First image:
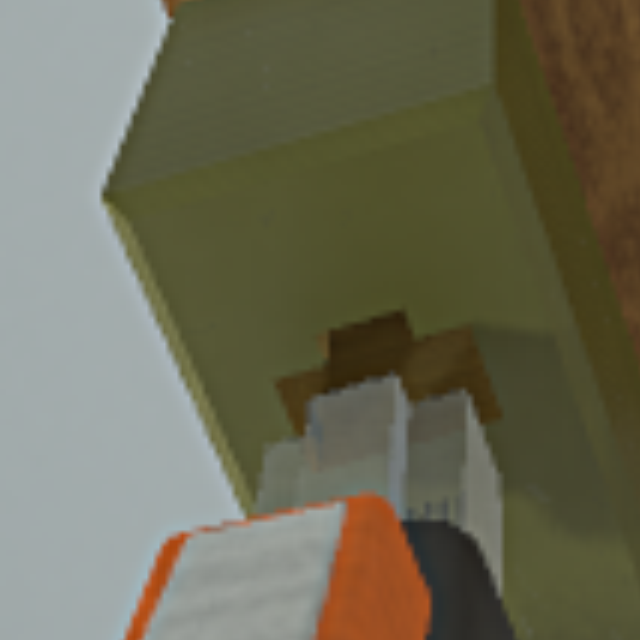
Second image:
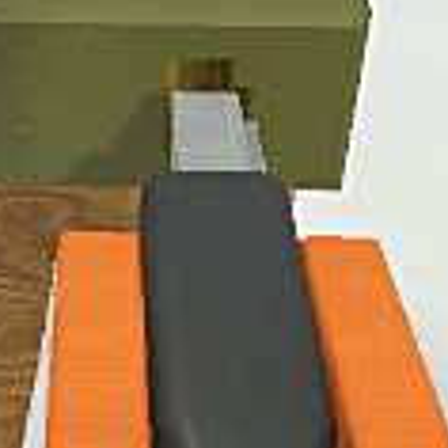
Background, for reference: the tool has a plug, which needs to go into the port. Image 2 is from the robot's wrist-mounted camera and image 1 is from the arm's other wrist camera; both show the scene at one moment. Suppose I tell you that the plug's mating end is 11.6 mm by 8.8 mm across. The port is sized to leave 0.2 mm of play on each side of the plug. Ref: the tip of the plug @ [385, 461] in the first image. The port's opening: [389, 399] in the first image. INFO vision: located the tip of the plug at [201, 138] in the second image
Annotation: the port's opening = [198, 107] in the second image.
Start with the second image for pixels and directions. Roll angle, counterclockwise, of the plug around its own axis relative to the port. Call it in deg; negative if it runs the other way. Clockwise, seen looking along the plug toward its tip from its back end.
0.0
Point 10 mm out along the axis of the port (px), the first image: [381, 503]
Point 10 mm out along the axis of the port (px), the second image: [203, 160]
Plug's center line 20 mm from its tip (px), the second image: [214, 261]
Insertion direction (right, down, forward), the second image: [0.01, -0.60, 0.80]
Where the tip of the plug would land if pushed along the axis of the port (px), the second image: [198, 107]
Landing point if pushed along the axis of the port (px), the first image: [389, 399]

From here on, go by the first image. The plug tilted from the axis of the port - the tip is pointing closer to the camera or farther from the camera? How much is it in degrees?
0.0°
